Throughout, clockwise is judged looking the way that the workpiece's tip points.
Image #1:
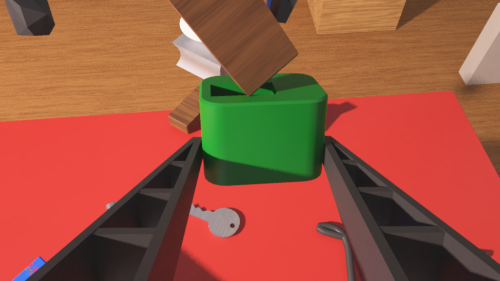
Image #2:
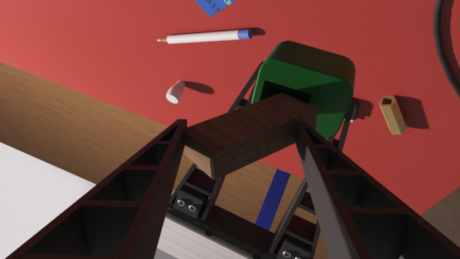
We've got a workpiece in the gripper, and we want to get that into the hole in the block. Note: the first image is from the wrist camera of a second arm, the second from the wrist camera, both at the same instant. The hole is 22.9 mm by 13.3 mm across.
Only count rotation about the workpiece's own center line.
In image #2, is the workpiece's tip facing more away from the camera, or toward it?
away
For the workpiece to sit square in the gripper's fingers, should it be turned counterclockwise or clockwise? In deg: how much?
6° clockwise
